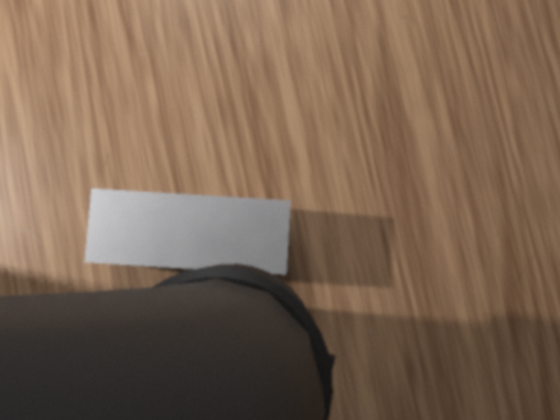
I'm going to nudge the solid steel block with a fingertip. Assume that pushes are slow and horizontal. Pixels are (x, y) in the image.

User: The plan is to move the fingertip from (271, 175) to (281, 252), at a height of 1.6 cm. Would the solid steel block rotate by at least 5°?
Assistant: Yes
